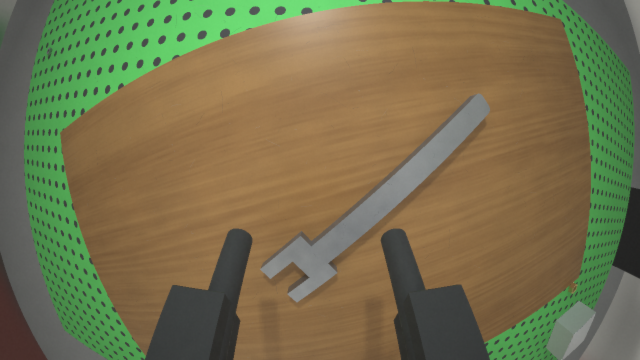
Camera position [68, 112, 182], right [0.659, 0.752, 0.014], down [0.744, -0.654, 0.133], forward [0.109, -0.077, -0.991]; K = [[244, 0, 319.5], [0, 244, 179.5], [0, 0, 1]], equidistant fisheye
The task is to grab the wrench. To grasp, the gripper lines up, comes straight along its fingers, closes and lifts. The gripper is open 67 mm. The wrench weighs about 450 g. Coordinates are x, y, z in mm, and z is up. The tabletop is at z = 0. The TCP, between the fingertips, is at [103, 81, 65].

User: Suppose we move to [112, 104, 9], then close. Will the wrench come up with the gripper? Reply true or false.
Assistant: false

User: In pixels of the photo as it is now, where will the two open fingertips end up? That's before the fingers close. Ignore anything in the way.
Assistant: [301, 201] and [391, 200]

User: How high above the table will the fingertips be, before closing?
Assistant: 9 mm

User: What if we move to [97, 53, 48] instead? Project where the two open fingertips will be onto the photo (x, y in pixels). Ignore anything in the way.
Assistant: [222, 247] and [330, 251]

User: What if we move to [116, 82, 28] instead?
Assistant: [279, 232] and [378, 231]

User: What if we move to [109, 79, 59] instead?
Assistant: [260, 245] and [382, 244]

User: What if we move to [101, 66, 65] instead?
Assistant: [231, 252] and [356, 254]
